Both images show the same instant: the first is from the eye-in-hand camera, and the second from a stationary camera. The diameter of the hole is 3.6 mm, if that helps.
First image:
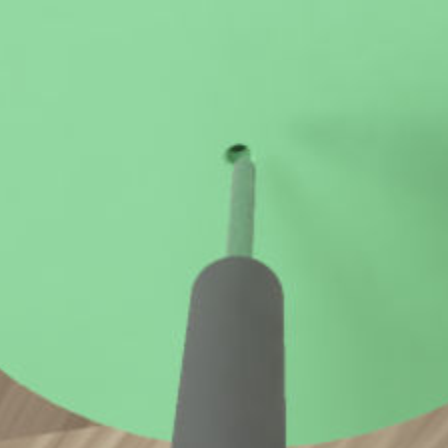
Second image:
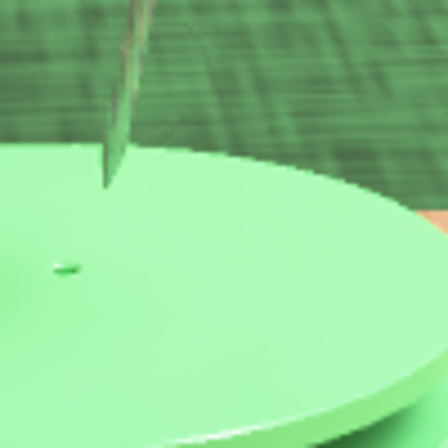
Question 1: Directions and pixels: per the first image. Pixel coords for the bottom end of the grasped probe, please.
(244, 156)

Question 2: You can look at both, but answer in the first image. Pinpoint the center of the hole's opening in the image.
(239, 157)

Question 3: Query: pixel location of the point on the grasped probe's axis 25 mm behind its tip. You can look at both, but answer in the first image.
(240, 239)

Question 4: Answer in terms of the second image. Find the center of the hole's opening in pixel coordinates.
(64, 268)

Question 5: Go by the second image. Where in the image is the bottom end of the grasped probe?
(105, 189)

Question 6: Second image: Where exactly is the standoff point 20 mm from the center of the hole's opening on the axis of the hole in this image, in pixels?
(64, 123)

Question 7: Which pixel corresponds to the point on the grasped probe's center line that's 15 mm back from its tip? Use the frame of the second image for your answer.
(126, 80)

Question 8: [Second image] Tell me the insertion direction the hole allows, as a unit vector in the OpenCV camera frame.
[0.06, 0.87, 0.49]

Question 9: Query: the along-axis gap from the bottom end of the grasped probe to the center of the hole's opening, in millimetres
13.1

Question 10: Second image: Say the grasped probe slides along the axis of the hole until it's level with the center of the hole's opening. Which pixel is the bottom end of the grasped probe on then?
(105, 284)

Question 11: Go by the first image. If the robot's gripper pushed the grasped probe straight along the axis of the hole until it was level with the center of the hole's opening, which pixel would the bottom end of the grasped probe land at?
(238, 107)

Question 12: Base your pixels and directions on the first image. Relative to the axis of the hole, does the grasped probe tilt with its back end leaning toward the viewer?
yes

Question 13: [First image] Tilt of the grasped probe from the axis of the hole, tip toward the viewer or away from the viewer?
away

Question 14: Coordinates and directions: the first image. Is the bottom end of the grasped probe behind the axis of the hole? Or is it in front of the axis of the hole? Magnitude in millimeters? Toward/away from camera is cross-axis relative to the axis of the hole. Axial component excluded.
8.2 mm in front

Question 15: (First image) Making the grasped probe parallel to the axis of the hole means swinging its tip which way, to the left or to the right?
left

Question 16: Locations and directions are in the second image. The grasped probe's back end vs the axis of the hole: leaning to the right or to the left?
right

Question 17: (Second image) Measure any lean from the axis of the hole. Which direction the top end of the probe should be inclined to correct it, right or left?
It should be inclined to the left.
